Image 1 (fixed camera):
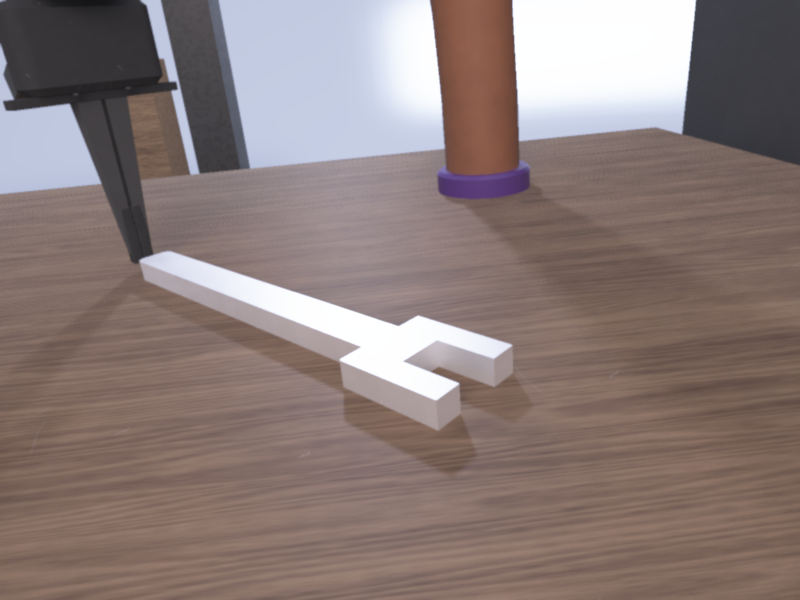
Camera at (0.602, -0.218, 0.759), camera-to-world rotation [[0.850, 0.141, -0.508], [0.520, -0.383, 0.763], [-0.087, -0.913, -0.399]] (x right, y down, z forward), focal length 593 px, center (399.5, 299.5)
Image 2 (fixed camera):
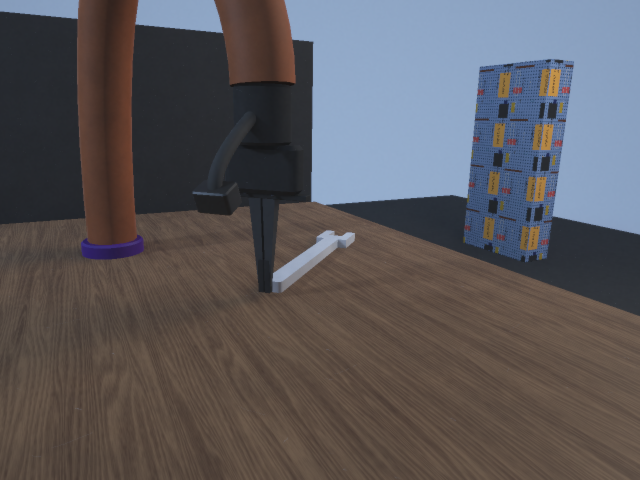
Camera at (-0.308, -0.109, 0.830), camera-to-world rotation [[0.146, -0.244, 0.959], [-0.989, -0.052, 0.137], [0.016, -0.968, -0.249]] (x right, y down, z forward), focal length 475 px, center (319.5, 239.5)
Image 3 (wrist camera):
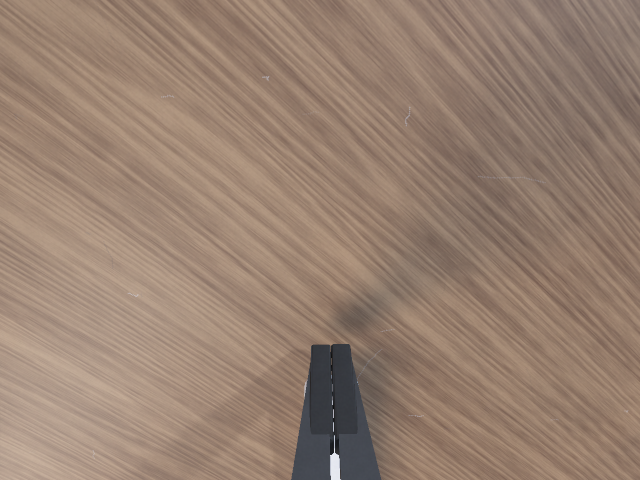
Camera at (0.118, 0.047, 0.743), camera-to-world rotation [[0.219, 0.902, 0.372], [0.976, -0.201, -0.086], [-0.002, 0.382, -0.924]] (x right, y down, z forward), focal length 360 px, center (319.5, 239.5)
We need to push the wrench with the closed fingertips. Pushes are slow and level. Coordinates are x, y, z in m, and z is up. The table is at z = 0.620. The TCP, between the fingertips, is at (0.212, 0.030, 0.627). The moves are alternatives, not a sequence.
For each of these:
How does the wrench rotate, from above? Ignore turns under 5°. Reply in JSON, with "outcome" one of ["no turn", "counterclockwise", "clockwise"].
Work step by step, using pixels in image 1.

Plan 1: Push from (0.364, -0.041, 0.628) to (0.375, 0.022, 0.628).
Center of mass: (286, 313)
Path: (210, 335) to (303, 292)
Looking along the push, its line passes 0.013 m left of the center of mass.
Pushing on the left turns it clockwise.
Answer: {"outcome": "clockwise"}

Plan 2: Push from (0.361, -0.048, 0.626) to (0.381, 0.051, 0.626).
Center of mass: (286, 313)
Path: (196, 343) to (341, 279)
Looking along the push, its line passes 0.013 m left of the center of mass.
Pushing on the left turns it clockwise.
Answer: {"outcome": "clockwise"}

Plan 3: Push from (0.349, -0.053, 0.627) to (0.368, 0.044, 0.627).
Center of mass: (286, 313)
Path: (171, 342) to (317, 279)
Looking along the push, its line passes 0.025 m left of the center of mass.
Pushing on the left turns it clockwise.
Answer: {"outcome": "clockwise"}

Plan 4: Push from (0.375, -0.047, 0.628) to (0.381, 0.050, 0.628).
Center of mass: (286, 313)
Path: (215, 344) to (340, 277)
Looking along the push, its line passes 0.006 m left of the center of mass.
Pushing on the left turns it clockwise.
Answer: {"outcome": "clockwise"}

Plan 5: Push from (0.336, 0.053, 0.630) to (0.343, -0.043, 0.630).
Center of mass: (286, 313)
Path: (289, 265) to (179, 327)
Looking along the push, its line passes 0.043 m right of the center of mass.
Pushing on the right turns it counterclockwise.
Answer: {"outcome": "counterclockwise"}

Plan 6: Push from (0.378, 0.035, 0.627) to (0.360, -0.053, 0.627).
Center of mass: (286, 313)
Path: (321, 287) to (187, 346)
Looking along the push, its line passes 0.013 m right of the center of mass.
Pushing on the right turns it counterclockwise.
Answer: {"outcome": "counterclockwise"}
